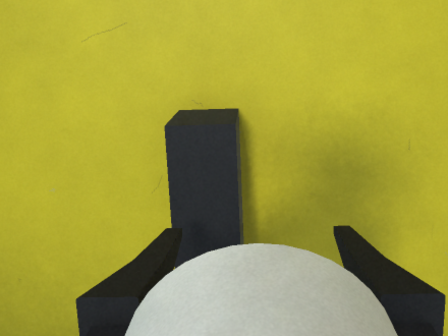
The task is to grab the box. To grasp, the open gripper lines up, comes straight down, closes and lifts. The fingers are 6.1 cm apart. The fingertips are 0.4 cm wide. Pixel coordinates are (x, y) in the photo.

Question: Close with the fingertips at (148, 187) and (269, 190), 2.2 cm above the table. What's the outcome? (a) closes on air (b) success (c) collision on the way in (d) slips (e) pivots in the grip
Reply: b
